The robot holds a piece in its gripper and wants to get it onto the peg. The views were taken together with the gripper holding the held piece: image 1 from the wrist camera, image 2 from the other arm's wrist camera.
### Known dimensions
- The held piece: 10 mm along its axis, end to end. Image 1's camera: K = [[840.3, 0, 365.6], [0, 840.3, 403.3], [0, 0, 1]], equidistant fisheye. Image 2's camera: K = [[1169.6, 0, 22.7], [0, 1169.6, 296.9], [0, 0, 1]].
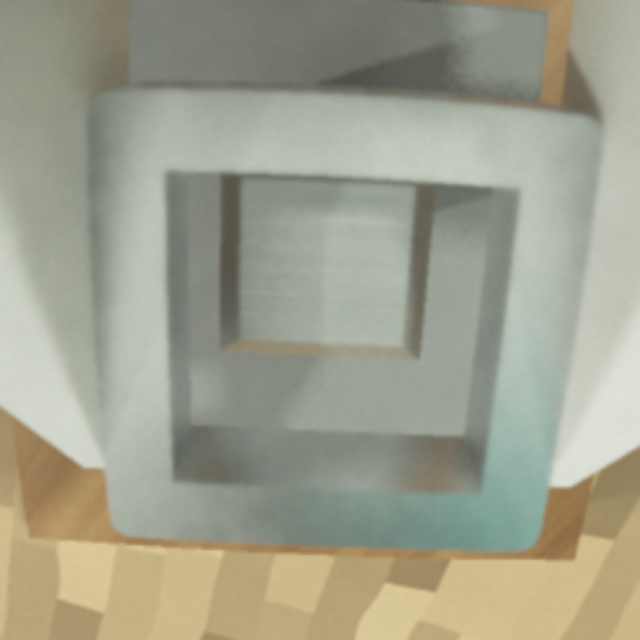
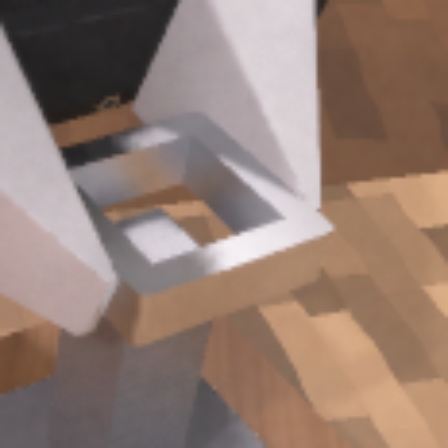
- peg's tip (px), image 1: [324, 264]
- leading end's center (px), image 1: [334, 300]
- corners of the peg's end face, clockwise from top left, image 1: [241, 177], [415, 186], [402, 346], [239, 339]
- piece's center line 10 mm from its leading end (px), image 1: [334, 342]
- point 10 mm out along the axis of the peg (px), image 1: [322, 300]
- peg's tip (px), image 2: [148, 244]
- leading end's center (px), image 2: [164, 244]
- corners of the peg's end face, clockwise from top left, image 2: [87, 230], [159, 207], [210, 257], [136, 283]
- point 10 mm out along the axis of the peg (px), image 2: [156, 196]
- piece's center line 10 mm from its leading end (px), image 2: [173, 196]
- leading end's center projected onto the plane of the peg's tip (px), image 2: [162, 252]
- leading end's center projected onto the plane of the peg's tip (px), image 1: [334, 294]
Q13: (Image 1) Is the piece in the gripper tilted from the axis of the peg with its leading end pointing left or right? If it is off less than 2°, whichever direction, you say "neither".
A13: neither
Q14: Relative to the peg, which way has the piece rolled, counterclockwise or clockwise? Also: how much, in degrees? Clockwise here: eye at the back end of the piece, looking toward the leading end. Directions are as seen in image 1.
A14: 0°
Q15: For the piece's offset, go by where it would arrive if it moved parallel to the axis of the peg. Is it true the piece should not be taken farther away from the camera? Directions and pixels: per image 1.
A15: Yes
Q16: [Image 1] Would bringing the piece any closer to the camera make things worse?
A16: No
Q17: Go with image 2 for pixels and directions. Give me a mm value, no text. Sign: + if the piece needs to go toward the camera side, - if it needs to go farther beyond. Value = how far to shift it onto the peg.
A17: -1
